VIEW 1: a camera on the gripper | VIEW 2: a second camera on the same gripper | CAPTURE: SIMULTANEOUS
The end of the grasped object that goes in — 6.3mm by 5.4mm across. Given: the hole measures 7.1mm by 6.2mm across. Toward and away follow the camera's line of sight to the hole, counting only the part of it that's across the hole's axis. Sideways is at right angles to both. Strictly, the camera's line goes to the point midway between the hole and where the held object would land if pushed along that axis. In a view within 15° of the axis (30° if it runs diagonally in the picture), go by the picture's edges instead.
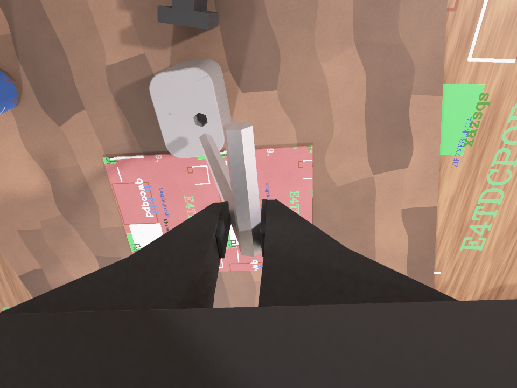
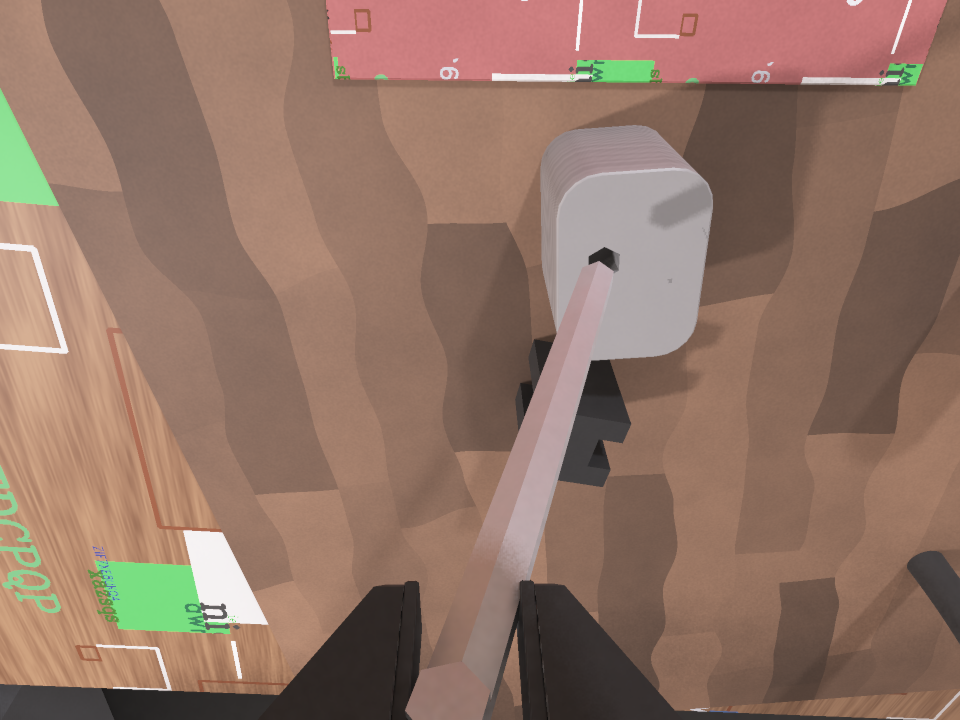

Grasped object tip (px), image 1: (205, 139)
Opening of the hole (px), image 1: (200, 119)
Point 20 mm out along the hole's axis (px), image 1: (191, 133)
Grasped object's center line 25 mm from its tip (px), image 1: (214, 159)
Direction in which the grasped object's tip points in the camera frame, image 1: [-0.27, -0.44, 0.86]
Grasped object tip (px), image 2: (597, 276)
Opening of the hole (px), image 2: (603, 263)
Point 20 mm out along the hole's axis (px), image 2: (624, 312)
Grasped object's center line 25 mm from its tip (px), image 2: (572, 350)
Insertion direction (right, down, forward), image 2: [-0.02, -0.55, 0.83]
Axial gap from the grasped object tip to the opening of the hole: 15.5 mm
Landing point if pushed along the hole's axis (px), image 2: (583, 241)
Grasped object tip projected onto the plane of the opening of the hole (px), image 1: (211, 128)
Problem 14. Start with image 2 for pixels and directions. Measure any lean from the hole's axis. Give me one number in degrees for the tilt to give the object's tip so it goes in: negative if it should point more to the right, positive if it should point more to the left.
+16°
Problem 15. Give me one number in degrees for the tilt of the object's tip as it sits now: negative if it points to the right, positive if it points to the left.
-16°
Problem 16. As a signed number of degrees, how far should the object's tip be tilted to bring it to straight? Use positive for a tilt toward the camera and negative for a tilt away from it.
+8°
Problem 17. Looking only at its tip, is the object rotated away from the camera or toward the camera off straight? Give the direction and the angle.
Away from the camera, 8°
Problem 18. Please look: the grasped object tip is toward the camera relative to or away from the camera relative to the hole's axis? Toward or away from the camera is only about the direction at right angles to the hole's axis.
Toward
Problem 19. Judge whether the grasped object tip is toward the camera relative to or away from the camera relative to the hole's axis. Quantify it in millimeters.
Toward, 6.1 mm
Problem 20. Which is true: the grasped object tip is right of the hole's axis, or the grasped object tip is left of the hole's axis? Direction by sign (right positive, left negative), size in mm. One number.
-2.0
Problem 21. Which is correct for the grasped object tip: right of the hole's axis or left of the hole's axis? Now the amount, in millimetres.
Left, 2.0 mm
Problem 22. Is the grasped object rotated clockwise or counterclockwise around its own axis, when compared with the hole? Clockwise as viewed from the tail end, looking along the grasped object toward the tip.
Clockwise
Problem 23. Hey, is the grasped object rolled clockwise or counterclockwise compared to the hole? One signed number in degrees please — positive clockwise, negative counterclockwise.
4
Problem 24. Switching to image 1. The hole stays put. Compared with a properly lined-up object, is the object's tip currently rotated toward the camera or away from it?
The tip is rotated 11° away from the camera.
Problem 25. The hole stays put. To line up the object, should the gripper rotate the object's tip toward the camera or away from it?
Rotate the tip 11° toward the camera.
